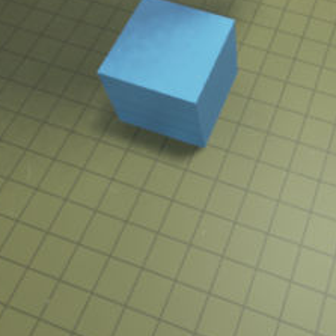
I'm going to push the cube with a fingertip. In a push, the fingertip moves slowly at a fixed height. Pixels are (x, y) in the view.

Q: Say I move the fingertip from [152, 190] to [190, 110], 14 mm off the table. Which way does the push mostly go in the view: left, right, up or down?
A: up

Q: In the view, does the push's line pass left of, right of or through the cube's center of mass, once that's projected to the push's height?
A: Right of it

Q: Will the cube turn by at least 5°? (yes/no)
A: yes
